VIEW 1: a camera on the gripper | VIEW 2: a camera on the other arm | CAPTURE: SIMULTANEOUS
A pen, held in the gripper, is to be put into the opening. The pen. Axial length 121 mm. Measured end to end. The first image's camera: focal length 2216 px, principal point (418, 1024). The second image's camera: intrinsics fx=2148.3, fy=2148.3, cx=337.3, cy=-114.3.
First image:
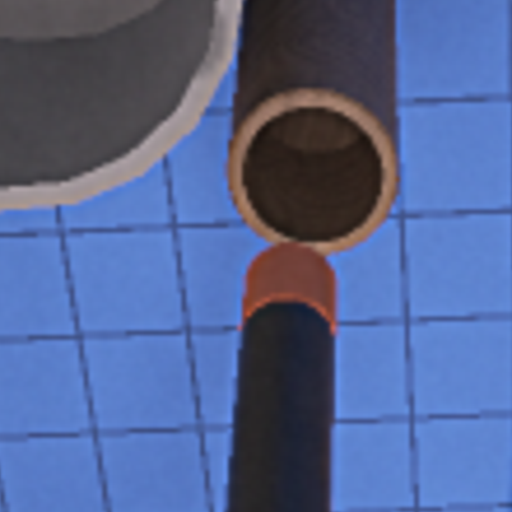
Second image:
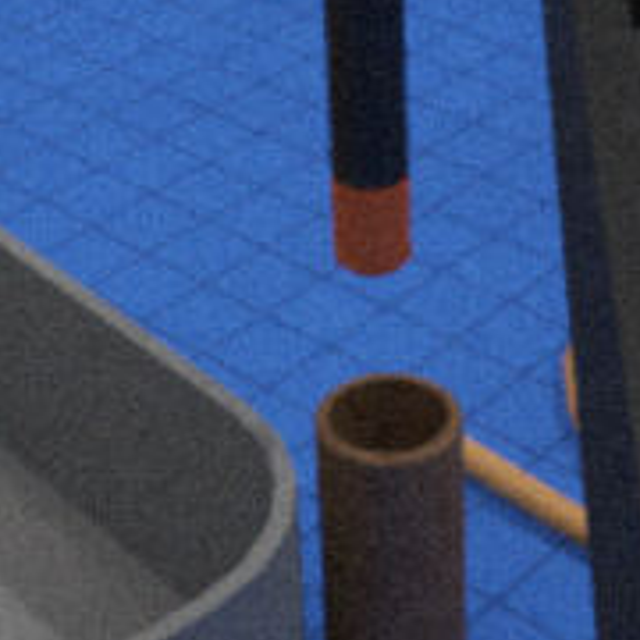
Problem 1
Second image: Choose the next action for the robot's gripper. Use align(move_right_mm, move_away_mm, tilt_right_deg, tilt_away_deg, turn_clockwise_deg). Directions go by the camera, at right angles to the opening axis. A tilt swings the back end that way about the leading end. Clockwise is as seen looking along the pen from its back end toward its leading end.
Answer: align(1.2, 1.1, 0, 0, 0)
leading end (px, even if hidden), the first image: (291, 281)
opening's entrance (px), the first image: (312, 176)
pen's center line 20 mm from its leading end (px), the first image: (285, 387)
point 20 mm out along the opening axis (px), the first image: (308, 268)
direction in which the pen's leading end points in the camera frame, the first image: [-0.01, -0.72, 0.69]
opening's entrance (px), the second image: (388, 415)
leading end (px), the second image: (373, 260)
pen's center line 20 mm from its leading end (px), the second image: (367, 109)
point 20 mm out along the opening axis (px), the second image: (383, 274)
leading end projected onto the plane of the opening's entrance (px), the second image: (378, 421)
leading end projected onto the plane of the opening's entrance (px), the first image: (296, 176)
